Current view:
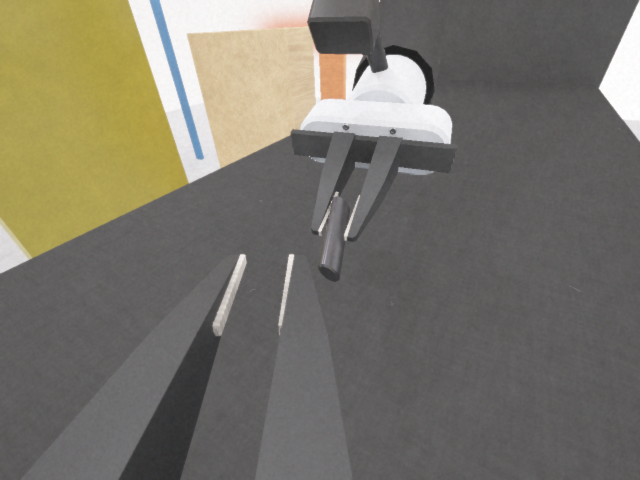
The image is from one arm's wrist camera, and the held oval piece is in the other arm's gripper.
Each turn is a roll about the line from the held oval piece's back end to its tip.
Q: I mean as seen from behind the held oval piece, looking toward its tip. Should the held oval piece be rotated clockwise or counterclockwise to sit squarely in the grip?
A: counterclockwise

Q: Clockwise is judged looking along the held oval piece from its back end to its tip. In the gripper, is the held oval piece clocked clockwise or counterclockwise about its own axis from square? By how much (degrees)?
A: clockwise, 29°

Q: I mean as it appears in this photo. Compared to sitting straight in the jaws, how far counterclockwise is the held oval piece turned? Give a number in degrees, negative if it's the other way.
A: +29
